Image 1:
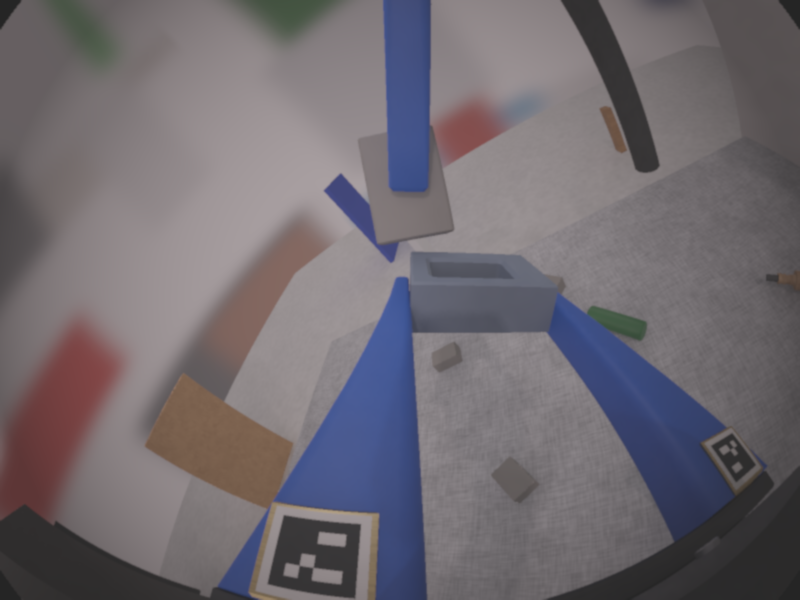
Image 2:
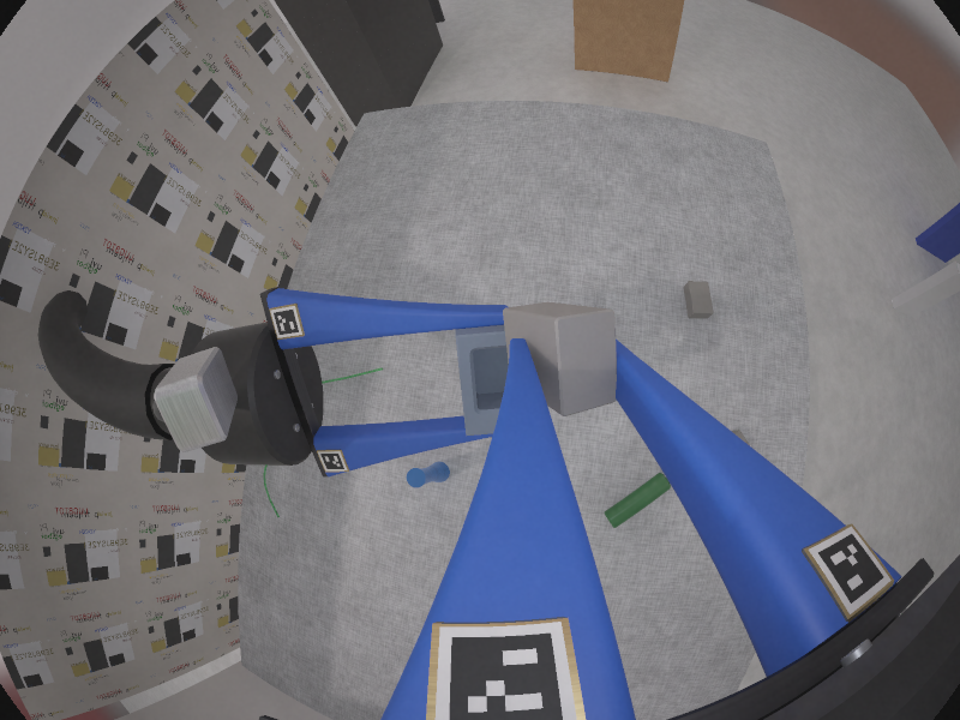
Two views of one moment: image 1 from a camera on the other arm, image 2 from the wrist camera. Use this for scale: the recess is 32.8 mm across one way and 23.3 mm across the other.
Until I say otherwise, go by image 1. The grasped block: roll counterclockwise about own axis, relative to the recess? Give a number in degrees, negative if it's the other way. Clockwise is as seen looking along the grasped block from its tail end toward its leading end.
1
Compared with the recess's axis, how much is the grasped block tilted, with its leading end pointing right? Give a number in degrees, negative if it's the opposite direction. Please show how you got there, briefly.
Leading end at [415, 238]
10 mm back along its center line: [411, 216]
If it were straight, that would be at [416, 215]
The difference has a component of 5.1 px left
At about 2.31 px/mm, that's 5.1 / 2.31 = 2.2 mm
Its tail end leans asin(2.2 / 10) = 13° that way, so its leading end points right
Answer: 13
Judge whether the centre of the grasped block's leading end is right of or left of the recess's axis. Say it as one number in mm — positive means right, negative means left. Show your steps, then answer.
Leading end at [415, 238], recess at [470, 267]
Gap along the axis ≈ 8.4 mm
Pushed straight in, it lands at [415, 256]
Its miss has a component of 55.8 px left
Scale that way ≈ 2.35 px/mm
Offset = 55.8 / 2.35 = 23.7 mm
Answer: -23.7
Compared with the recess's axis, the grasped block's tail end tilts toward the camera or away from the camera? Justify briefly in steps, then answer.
If it were straight, the grasped block would be seen about 78° from end-on
It's seen about 92° from end-on
Its tail end leans 92 - 78 = 14° away from the camera, so its leading end points toward the camera
Answer: Away
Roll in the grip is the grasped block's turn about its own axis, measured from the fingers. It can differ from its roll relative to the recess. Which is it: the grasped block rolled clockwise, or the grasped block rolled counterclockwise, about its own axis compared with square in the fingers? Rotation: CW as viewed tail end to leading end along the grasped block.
Counterclockwise
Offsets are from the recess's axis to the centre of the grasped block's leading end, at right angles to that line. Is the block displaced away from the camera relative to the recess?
Yes
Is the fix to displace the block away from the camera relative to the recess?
No
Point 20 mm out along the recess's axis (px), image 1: [474, 218]
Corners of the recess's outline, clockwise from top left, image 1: [429, 258], [500, 260], [517, 277], [433, 275]
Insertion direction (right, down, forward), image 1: [0.00, 0.91, 0.41]
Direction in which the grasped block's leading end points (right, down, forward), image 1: [0.19, 0.97, 0.16]
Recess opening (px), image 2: [499, 380]
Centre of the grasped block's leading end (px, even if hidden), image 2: [530, 341]
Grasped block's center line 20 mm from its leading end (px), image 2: [551, 349]
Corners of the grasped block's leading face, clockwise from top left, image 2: [503, 309], [548, 303], [554, 370], [511, 380]
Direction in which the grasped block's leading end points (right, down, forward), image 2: [-0.28, -0.19, 0.94]
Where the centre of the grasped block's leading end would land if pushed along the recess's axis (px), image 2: [526, 334]
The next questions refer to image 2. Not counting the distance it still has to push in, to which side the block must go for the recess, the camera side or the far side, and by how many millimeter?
To the far side, 18.0 mm.
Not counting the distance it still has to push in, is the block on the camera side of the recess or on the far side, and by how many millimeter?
On the camera side, 18.0 mm.
